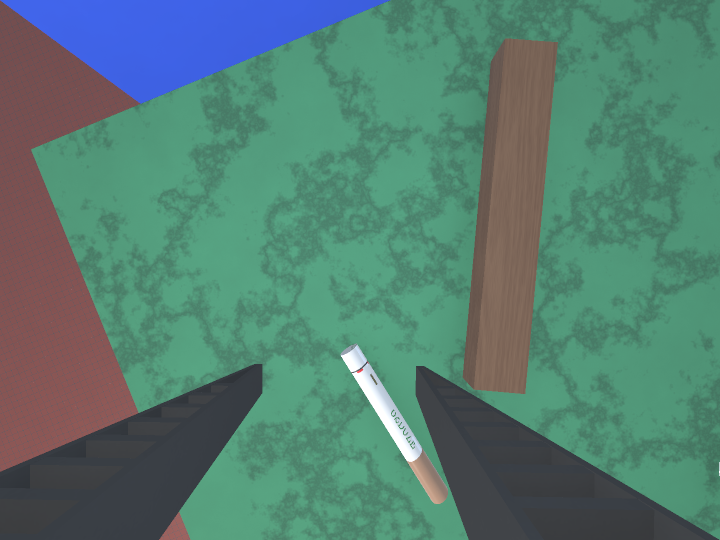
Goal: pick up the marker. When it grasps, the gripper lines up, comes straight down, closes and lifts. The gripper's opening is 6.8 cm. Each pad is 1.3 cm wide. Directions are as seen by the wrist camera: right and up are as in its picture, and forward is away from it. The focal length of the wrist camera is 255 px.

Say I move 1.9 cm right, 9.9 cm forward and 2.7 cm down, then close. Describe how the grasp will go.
It's held firmly, and lifts cleanly.

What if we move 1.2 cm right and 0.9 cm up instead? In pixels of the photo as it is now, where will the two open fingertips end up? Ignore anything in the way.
[290, 358] and [444, 360]

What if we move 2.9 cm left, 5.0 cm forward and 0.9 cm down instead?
[246, 359] and [352, 361]

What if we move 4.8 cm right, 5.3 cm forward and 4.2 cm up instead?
[367, 279] and [472, 280]

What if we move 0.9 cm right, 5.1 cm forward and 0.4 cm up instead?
[307, 338] and [412, 339]

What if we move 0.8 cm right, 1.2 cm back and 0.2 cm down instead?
[270, 396] and [441, 398]

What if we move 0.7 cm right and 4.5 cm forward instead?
[301, 347] and [410, 348]

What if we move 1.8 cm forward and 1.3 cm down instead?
[275, 388] and [408, 389]

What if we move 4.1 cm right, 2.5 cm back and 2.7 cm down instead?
[352, 485] and [549, 488]
